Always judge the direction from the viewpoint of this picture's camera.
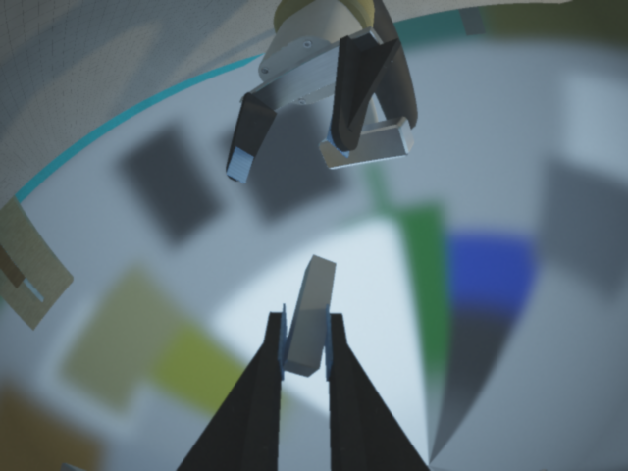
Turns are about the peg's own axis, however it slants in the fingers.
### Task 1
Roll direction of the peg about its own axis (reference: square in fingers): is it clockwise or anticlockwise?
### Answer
Clockwise

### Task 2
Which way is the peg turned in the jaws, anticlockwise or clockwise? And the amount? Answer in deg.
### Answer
18° clockwise
